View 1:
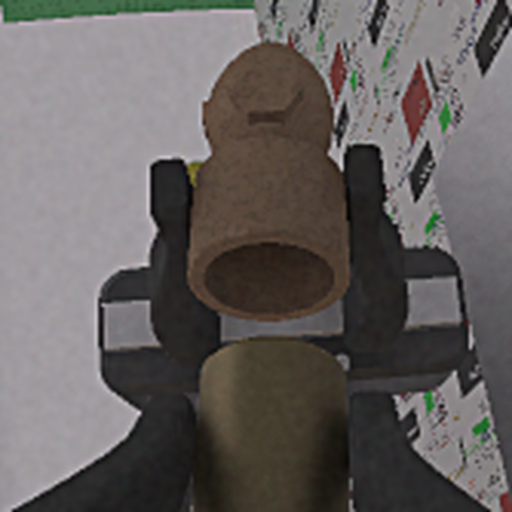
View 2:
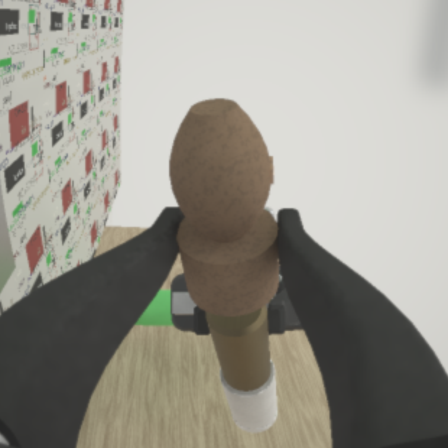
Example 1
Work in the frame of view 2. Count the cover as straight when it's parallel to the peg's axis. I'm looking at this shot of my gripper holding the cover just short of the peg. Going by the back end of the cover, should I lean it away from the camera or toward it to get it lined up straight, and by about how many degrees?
Toward the camera, 5.4°
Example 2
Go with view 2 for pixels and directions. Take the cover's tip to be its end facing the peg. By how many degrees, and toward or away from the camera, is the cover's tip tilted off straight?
5.4 degrees, toward the camera.
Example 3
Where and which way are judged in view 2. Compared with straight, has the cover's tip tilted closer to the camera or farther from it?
Closer to the camera.
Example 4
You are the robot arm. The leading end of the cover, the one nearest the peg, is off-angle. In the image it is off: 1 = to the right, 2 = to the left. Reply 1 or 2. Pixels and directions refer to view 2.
2
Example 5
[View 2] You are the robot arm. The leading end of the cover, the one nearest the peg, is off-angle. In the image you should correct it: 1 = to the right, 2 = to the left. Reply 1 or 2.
1
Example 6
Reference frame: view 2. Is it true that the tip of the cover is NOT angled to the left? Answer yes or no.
no
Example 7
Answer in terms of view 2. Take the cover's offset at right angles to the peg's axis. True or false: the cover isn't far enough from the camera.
True
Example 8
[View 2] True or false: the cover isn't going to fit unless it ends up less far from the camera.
False
